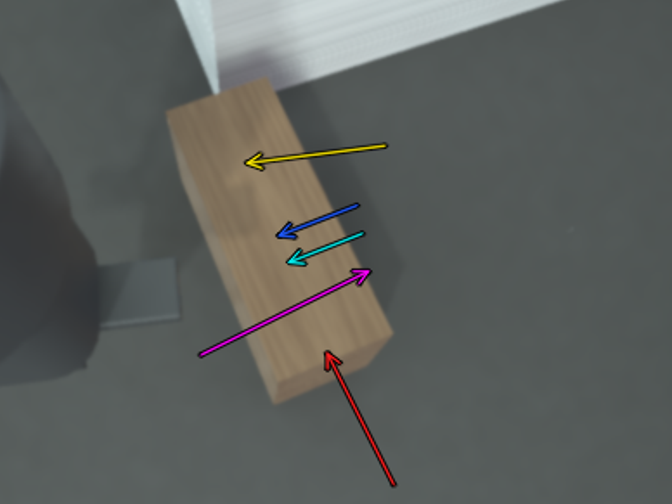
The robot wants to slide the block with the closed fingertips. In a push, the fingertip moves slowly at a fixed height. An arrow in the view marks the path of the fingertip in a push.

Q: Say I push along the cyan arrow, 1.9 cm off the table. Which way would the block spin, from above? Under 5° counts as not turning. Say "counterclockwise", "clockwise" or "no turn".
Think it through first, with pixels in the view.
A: The push goes from (362, 233) to (289, 262).
In the view, it goes mostly left.
The center of mass is at (270, 244). Projected to the push's height, it's at (269, 254).
The push's line passes below the center of mass.
Pushing left, below the center of mass, turns it clockwise.
Answer: clockwise
